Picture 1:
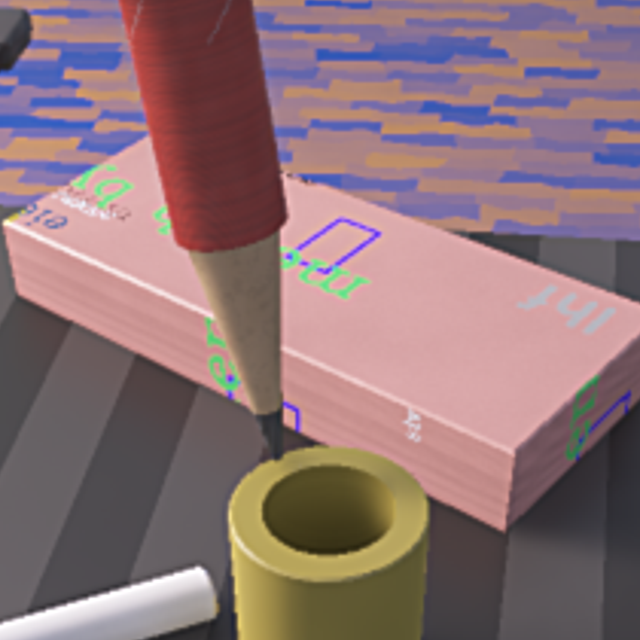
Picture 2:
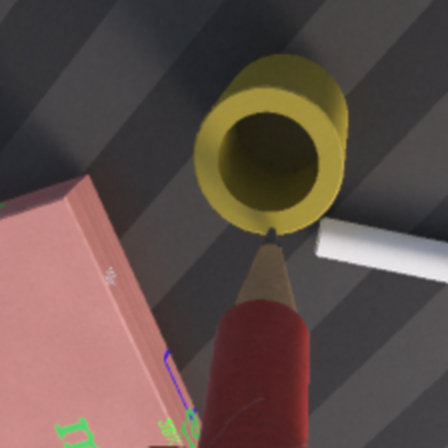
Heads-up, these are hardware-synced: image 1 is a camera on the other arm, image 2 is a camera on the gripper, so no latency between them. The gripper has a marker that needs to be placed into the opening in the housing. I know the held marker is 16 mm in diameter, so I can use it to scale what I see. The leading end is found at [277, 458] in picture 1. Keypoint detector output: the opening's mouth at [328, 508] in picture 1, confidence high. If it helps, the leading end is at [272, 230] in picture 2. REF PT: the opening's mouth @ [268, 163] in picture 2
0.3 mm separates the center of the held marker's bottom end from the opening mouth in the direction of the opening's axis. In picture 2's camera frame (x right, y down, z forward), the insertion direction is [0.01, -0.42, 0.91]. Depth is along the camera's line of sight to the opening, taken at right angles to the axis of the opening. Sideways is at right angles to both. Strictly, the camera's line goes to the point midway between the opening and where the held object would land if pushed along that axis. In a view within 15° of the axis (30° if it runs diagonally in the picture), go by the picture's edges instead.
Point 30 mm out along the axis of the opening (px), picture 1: [327, 336]
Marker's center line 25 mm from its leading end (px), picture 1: [247, 308]
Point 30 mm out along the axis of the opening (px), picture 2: [250, 208]
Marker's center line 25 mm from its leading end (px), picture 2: [266, 298]
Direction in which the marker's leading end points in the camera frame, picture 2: [-0.04, -0.58, 0.81]
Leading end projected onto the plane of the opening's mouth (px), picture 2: [272, 230]
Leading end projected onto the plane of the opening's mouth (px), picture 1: [277, 459]
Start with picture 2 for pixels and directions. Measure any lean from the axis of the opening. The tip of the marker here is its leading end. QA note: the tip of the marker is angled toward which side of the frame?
Left
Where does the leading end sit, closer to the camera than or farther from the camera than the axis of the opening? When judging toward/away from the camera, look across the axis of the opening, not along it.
Farther
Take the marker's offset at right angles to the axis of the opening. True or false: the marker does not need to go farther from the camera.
True
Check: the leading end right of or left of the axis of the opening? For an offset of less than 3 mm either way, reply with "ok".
Right
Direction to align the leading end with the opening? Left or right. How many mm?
5.0 mm left
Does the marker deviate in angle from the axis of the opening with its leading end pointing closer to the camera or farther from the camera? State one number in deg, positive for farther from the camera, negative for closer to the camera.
-9.3
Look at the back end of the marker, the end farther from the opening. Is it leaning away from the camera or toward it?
Away
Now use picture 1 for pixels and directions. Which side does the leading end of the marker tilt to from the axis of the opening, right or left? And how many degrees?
7.8° right
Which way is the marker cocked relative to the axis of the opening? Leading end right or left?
Right
